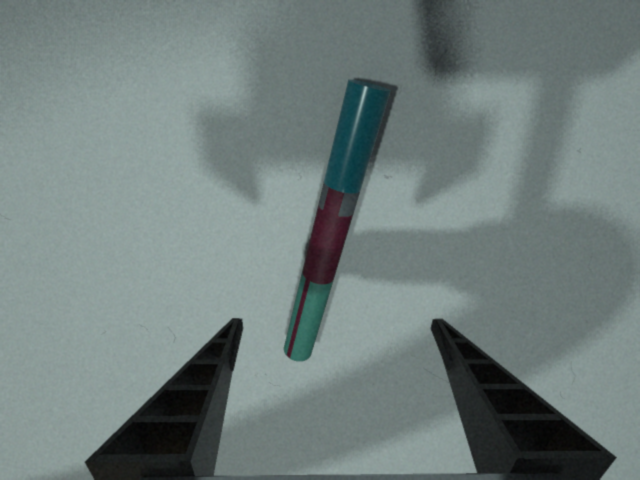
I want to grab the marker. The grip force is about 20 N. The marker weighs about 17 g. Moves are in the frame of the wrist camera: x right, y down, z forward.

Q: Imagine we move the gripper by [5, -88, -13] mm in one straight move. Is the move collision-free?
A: Yes.
